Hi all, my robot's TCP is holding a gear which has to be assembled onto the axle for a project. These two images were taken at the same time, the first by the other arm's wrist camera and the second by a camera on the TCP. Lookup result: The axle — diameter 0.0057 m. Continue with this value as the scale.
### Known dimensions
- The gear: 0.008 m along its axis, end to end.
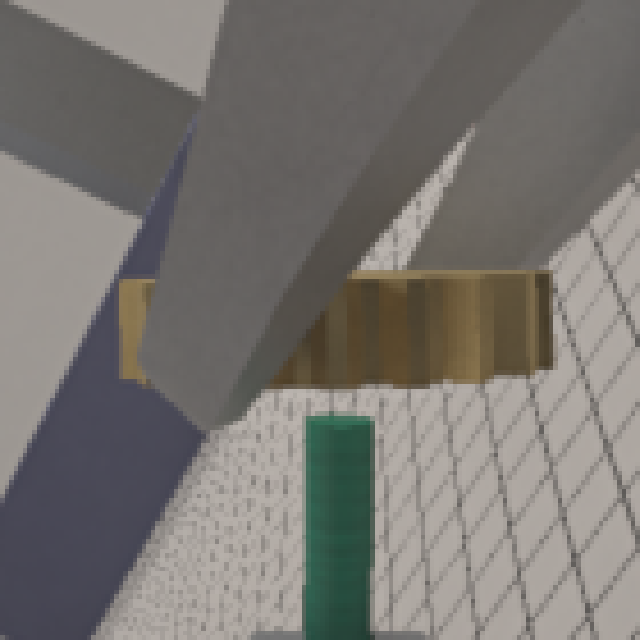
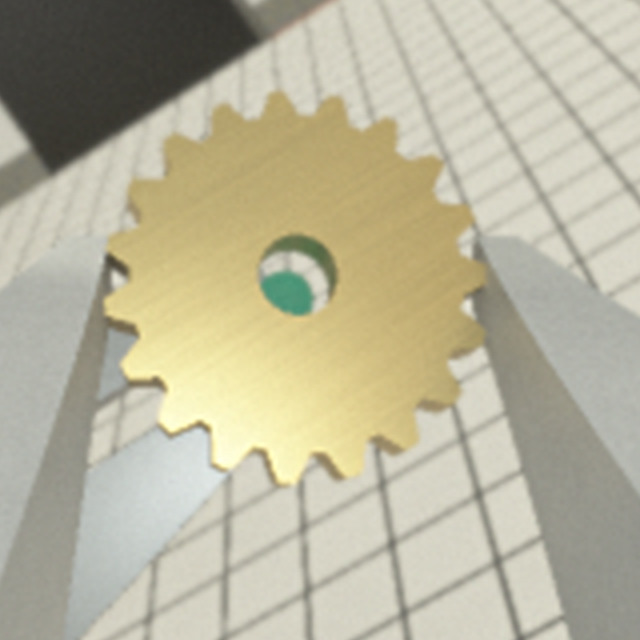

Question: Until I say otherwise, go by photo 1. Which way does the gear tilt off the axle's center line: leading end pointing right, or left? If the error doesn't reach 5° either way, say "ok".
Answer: ok
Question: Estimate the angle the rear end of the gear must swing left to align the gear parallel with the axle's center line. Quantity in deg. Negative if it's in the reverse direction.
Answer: -2
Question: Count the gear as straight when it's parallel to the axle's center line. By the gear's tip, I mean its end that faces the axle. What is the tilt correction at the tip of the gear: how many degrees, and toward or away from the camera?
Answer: 3° away from the camera
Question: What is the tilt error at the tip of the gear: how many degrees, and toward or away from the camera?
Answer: 3° toward the camera
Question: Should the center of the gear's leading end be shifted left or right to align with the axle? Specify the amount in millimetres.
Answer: 0 mm
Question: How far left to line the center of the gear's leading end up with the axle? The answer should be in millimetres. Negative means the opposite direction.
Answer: 0
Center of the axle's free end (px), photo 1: [339, 419]
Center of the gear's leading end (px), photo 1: [336, 369]
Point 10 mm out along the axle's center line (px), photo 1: [339, 296]
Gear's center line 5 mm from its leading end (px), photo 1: [335, 307]
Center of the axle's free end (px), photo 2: [285, 299]
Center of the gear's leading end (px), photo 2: [289, 290]
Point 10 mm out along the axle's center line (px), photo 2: [290, 285]
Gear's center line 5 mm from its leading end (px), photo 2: [294, 280]
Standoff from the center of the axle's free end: 4 mm
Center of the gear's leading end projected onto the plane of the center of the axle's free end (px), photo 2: [287, 295]
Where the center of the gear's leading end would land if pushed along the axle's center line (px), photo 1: [336, 419]
